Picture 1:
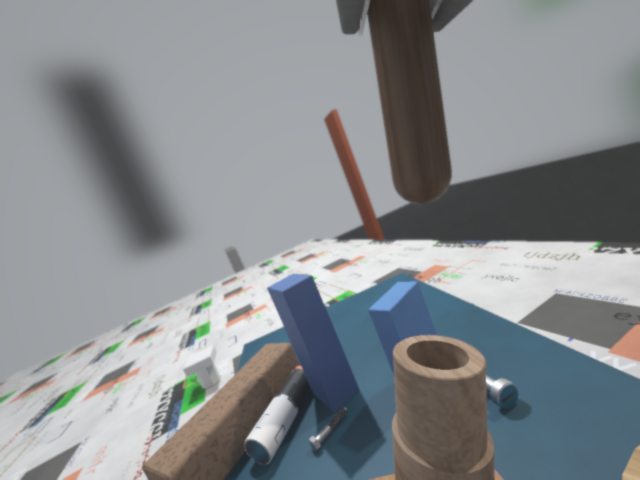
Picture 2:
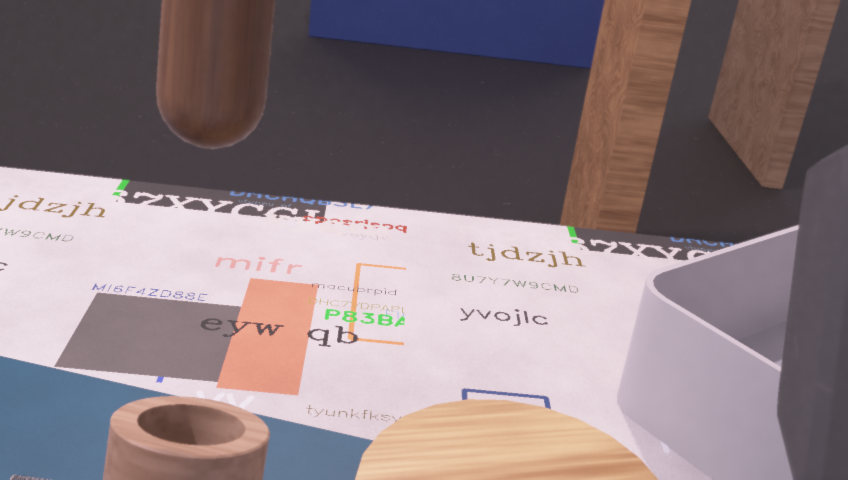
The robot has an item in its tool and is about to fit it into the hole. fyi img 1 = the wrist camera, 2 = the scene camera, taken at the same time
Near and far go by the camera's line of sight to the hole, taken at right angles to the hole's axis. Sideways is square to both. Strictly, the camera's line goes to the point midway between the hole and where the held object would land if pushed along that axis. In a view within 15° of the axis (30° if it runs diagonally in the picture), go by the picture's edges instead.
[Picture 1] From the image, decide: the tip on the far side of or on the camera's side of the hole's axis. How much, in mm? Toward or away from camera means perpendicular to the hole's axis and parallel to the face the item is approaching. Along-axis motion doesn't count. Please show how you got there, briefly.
Picture 1: tip at (425, 203), hole at (436, 353)
Picture 2: tip at (207, 146), hole at (192, 423)
Let g be the gap along the axis, d the offset away from picture 1's camera, and s the offset to the right in picture 1
s ≈ -2.0 mm
In picture 1 it looks 51.8 mm out along the axis: 0.89 g + 0.46 d = 51.8
In picture 2 it looks -4.6 mm across the axis (right is positive): -0.65 d + 0.76 s = -4.6
Solving: g = 55.8 mm, d = 4.7 mm
=> 4.7 mm to the far side
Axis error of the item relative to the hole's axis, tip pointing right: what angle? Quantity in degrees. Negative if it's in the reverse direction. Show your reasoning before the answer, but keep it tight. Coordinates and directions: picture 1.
Tip at (425, 203)
50 mm back along its center line: (405, 63)
If it were straight, that would be at (419, 61)
The difference has a component of 14.3 px left
At about 3.06 px/mm, that's 14.3 / 3.06 = 4.7 mm
Its back end leans asin(4.7 / 50) = 5° that way, so its tip points right
=> 5
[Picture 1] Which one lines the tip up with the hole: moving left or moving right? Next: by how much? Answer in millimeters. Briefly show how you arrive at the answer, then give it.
Tip at (425, 203), hole at (436, 353)
Gap along the axis ≈ 56.0 mm
Pushed straight in, it lands at (430, 347)
Its miss has a component of 5.5 px left
Scale that way ≈ 2.83 px/mm
Offset = 5.5 / 2.83 = 1.9 mm
=> 1.9 mm right
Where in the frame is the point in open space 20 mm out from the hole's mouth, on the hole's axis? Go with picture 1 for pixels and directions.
(434, 301)
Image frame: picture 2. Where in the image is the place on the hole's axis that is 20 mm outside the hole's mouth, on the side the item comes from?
(205, 329)
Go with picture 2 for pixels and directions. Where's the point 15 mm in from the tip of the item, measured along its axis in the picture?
(213, 69)
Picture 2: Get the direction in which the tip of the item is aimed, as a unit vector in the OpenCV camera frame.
[-0.13, 0.96, 0.25]
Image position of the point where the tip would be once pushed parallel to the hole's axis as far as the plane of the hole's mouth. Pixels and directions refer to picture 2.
(169, 417)
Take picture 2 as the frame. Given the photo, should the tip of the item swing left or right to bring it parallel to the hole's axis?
Left
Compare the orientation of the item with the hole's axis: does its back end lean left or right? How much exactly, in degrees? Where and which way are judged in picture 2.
3° left
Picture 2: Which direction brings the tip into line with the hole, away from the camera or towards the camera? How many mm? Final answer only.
2.4 mm towards
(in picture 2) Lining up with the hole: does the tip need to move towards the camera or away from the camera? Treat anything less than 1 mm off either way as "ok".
Towards
